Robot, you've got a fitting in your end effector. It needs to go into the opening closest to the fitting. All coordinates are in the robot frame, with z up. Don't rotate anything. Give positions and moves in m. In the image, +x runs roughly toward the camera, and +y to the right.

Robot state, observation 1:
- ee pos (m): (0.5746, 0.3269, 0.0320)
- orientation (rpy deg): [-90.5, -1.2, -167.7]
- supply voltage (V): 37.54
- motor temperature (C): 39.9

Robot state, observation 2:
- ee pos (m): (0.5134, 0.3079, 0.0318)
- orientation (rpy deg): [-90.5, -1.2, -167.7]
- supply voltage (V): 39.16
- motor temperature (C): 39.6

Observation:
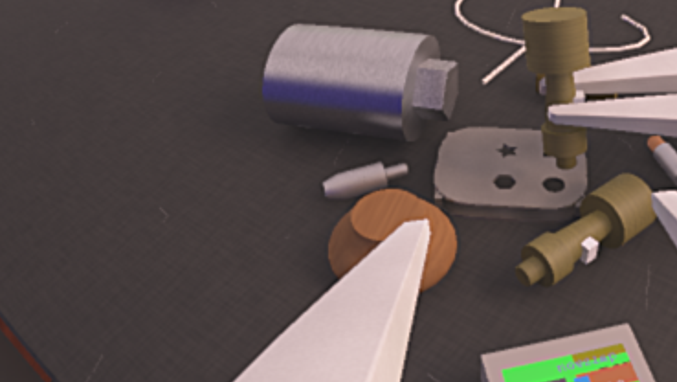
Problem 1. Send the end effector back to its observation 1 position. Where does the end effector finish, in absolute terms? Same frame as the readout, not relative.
(0.5746, 0.3269, 0.0320)
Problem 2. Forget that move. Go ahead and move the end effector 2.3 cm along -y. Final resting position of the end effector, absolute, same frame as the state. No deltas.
(0.5134, 0.2849, 0.0318)
